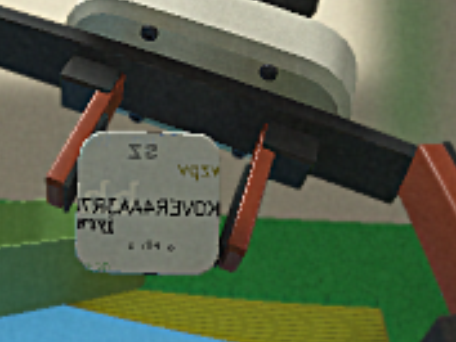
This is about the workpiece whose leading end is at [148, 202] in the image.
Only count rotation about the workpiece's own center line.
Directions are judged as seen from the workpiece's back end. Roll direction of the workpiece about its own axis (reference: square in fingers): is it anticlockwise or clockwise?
clockwise

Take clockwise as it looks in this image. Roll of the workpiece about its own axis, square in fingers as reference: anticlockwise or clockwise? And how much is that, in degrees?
anticlockwise, 19°
